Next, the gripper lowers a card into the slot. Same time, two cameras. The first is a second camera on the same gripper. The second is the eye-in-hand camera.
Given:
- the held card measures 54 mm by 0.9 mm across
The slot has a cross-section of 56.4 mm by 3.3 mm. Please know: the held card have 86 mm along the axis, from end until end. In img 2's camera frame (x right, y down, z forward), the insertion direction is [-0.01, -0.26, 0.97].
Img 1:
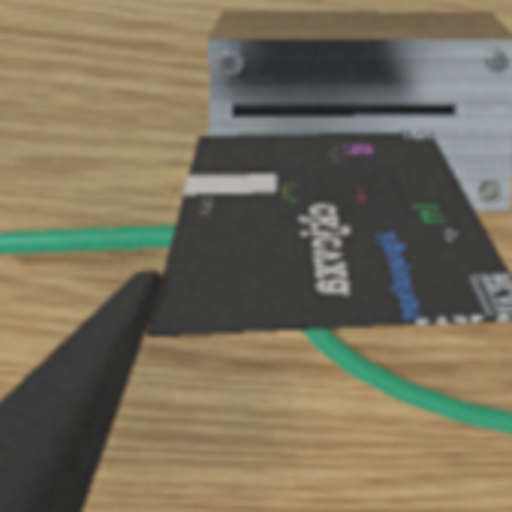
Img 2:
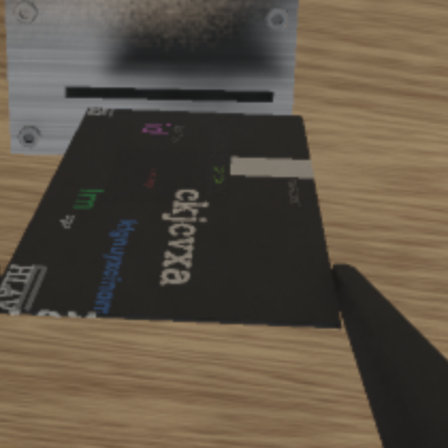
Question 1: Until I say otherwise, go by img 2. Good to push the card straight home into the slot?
Not yet. Tilt the card's rear end 2.3 degrees right, pivoting on its leading end. Move the card 7.1 mm left and 1.3 mm away from the camera. Then guide it straight in.
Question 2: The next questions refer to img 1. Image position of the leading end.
(316, 134)
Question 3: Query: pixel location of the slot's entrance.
(344, 110)
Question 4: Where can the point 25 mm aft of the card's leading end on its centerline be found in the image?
(322, 172)
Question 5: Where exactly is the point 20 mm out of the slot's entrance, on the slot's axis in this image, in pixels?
(348, 137)
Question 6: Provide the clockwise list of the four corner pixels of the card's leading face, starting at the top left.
(204, 135), (425, 131), (425, 134), (204, 138)
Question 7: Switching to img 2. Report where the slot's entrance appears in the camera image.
(169, 94)
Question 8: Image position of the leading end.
(195, 113)
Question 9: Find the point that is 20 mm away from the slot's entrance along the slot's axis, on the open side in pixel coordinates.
(165, 120)
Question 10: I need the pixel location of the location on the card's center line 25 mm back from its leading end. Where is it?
(188, 153)
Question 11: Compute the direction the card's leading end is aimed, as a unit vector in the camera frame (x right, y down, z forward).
[0.04, -0.28, 0.96]
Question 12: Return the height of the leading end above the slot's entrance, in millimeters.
16.2
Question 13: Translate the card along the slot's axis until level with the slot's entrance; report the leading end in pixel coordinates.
(195, 92)
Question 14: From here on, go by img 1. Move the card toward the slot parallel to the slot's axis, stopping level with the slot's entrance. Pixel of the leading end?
(316, 113)
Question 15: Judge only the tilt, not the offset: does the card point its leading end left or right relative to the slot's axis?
Left
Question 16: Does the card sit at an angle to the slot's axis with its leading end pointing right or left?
Left
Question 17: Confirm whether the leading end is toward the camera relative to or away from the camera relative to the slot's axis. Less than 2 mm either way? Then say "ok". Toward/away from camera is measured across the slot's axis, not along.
ok
